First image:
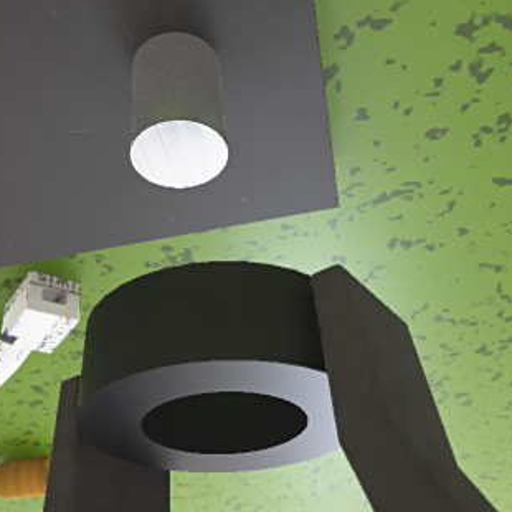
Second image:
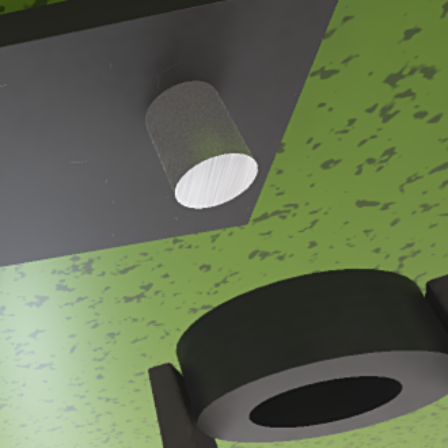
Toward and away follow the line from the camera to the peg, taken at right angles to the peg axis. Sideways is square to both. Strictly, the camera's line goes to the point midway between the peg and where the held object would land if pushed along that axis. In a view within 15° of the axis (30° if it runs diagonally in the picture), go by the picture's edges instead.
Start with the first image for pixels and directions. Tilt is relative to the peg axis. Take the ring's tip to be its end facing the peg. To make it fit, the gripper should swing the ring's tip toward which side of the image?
Left
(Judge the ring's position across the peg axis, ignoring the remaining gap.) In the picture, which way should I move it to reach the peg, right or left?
left
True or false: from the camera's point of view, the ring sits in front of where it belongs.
False
